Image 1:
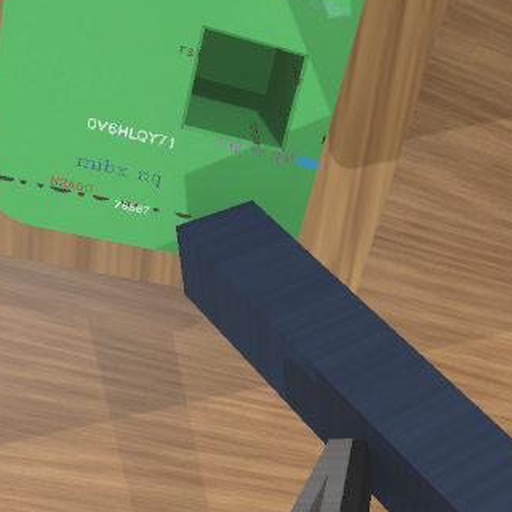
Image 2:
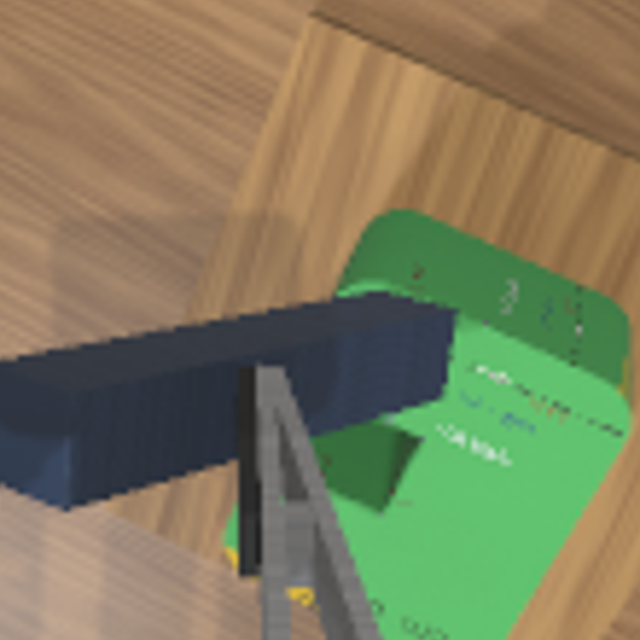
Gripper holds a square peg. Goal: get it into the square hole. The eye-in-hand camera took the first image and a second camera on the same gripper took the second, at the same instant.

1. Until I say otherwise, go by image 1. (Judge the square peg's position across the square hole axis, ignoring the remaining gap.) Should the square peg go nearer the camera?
Yes
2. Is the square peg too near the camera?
No
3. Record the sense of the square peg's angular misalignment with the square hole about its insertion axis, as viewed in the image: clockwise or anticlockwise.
anticlockwise
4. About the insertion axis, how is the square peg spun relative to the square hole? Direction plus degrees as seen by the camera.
CCW 20°
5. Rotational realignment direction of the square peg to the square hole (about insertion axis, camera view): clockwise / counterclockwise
clockwise
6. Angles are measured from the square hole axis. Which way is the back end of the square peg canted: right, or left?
It's canted right.
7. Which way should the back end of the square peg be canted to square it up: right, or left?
It should be canted left.
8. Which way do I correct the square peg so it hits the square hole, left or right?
right
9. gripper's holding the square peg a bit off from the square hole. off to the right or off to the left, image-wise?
to the left
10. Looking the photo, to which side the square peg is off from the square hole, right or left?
Left
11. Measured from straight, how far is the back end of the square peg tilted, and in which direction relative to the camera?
13°, away from the camera
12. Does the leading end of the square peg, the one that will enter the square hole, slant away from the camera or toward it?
toward
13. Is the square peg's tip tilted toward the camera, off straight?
Yes.
